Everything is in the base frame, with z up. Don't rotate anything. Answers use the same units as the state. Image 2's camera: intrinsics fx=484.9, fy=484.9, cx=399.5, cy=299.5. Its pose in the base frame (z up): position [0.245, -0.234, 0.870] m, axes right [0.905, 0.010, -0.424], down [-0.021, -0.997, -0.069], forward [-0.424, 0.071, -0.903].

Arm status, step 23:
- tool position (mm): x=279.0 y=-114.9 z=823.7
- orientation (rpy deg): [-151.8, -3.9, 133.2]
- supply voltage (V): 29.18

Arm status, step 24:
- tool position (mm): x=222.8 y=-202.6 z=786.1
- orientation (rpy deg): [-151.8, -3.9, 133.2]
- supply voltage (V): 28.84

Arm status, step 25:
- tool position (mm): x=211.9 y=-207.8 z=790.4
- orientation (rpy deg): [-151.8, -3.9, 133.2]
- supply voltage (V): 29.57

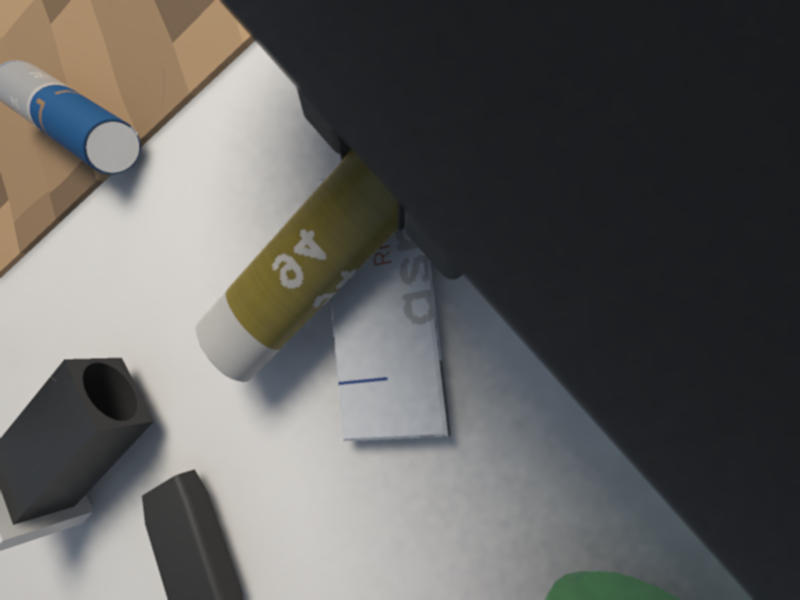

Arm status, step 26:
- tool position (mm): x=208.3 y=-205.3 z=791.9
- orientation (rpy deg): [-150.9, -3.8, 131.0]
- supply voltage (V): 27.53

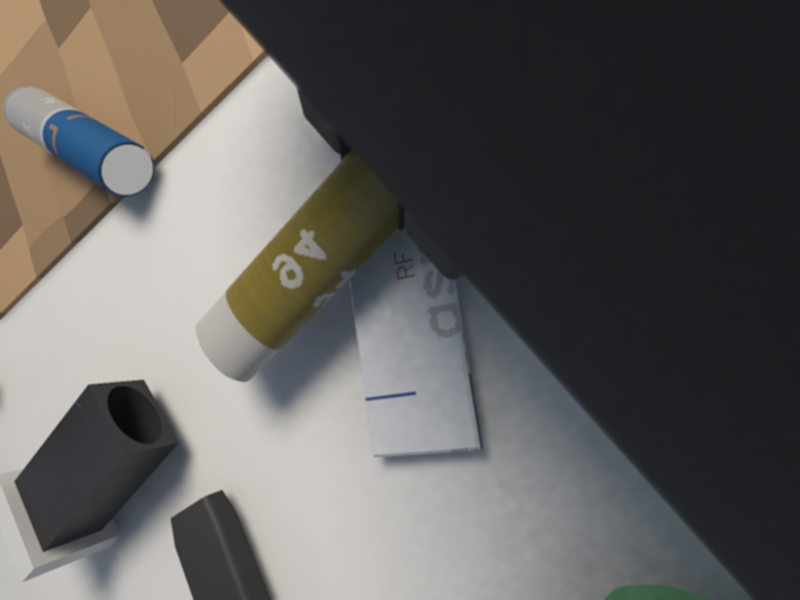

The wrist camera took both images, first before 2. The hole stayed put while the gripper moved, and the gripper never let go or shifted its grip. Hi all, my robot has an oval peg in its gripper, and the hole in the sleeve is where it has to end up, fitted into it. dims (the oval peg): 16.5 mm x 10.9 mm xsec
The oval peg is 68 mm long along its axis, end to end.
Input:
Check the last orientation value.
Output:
[-150.9, -3.8, 131.0]
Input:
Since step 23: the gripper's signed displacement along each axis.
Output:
x=-70.7 y=-90.4 z=-31.8
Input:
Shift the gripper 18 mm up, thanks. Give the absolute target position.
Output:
x=208.3 y=-205.3 z=809.9
